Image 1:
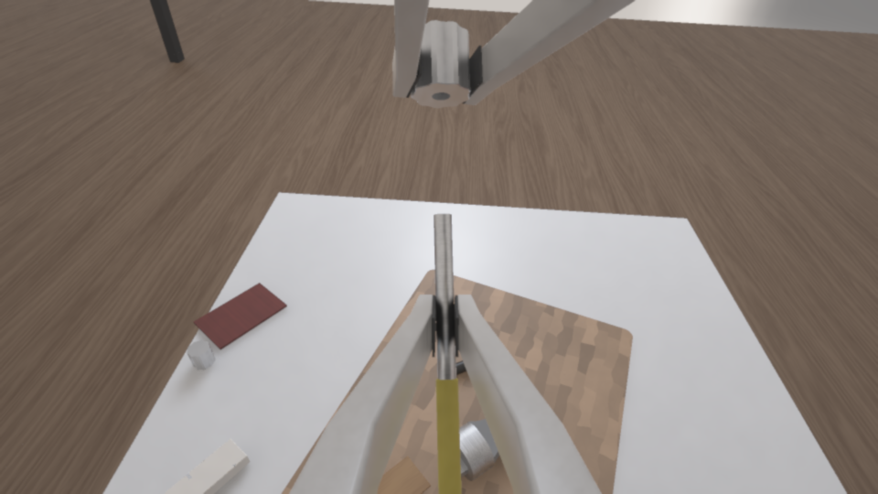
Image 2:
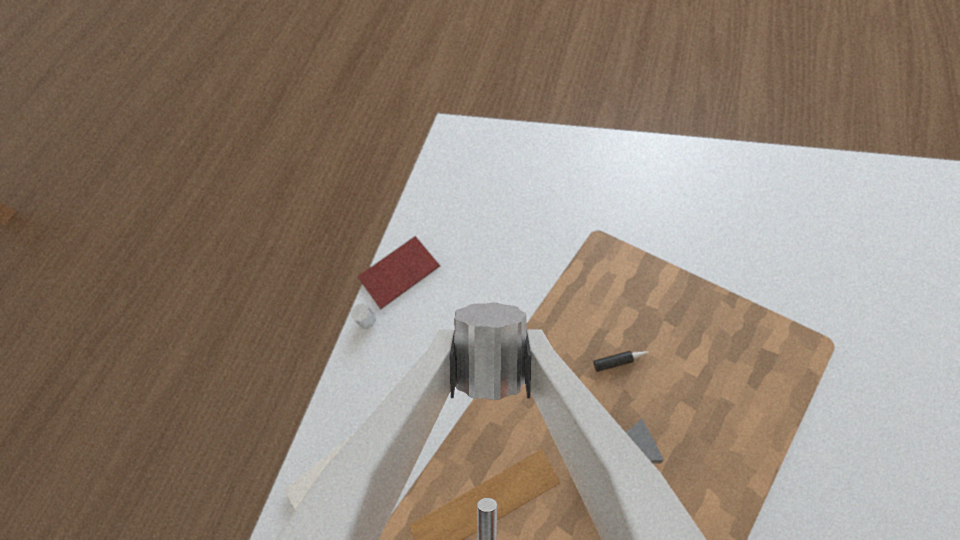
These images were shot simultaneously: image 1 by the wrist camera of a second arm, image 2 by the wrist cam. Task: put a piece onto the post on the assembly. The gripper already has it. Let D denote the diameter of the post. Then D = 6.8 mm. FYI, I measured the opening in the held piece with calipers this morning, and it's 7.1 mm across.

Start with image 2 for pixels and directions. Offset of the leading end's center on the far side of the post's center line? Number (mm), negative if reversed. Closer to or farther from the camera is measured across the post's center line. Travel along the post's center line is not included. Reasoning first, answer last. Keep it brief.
Image 2: leading end at (489, 383), post at (487, 504)
Image 1: leading end at (441, 96), post at (442, 215)
Let g be the gap along the axis, d the offset away from image 2's camera, and s the offset to the right in image 2
s ≈ 0.9 mm
In image 2 it looks 36.0 mm out along the axis: 0.77 g + 0.64 d = 36.0
In image 1 it looks 45.2 mm out along the axis: 0.98 g - 0.17 d - 0.05 s = 45.2
Solving: g = 46.3 mm, d = 0.6 mm
Answer: 0.6
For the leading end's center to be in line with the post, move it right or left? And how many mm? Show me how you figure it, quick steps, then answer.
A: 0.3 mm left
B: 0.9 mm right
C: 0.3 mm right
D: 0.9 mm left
Leading end at (489, 383), post at (487, 504)
Gap along the axis ≈ 46.1 mm
Pushed straight on, it lands at (489, 502)
Its miss has a component of 2.7 px right
Scale that way ≈ 2.87 px/mm
Offset = 2.7 / 2.87 = 0.9 mm
Answer: D
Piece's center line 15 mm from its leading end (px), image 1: (440, 59)
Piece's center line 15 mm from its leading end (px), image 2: (489, 340)
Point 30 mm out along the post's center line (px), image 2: (487, 428)
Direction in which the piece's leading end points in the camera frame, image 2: [0.00, 0.97, 0.26]
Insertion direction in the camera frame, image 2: [0.00, 0.97, 0.26]
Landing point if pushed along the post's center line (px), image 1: (444, 215)
